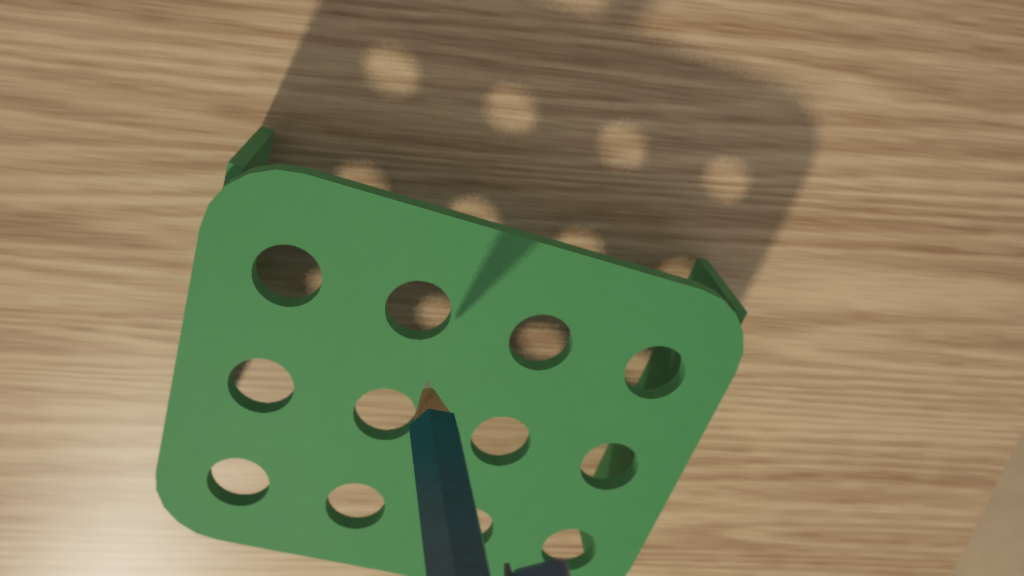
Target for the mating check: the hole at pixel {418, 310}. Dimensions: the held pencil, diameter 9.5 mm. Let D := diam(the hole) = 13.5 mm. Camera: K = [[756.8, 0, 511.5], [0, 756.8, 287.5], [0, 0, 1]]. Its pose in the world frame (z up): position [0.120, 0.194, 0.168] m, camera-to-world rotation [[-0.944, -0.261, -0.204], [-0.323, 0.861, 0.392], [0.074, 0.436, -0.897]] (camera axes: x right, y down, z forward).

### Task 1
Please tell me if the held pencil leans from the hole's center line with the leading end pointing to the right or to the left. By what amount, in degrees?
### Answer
6° left
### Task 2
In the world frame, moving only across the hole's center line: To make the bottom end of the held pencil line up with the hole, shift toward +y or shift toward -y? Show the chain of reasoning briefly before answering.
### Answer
Move to the right ≈ -2.6 mm, along [-0.98, -0.22, 0.00]
Move further from the camera ≈ -11.4 mm, along [-0.22, 0.98, 0.00]
y: -2.6 × -0.22 + -11.4 × 0.98 = -10.6 mm
=> -y
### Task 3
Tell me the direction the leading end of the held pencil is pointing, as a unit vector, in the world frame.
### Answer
[0.10, 0.07, -0.99]
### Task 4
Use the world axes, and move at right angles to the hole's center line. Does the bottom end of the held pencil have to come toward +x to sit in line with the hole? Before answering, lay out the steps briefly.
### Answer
Move to the right ≈ -2.6 mm, along [-0.98, -0.22, 0.00]
Move further from the camera ≈ -11.4 mm, along [-0.22, 0.98, 0.00]
x: -2.6 × -0.98 + -11.4 × -0.22 = 5.1 mm
=> Yes
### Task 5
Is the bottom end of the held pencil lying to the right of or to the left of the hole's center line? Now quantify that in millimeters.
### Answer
2.6 mm right
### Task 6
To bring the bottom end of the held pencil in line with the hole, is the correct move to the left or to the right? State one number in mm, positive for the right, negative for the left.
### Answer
-2.6
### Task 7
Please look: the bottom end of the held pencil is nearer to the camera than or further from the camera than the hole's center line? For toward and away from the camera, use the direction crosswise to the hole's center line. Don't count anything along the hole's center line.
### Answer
Further
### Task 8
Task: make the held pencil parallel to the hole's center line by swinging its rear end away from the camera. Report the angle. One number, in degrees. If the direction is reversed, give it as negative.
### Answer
3
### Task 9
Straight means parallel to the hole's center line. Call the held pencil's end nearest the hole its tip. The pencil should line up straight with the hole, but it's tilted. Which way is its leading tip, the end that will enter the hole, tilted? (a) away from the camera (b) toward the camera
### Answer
a
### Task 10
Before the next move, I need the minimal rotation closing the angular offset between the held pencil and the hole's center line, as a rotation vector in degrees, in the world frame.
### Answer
[-4, 6, 0]
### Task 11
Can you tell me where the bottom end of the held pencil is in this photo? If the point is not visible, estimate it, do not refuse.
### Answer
(426, 383)
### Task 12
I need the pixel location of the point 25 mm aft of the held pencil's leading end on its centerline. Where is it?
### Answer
(439, 458)
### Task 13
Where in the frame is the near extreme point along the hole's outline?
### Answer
(420, 280)
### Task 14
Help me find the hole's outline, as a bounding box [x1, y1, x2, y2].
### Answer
[385, 280, 451, 339]
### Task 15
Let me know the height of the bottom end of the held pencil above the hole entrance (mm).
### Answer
9.0
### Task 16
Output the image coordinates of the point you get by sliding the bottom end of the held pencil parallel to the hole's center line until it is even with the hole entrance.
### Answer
(427, 359)
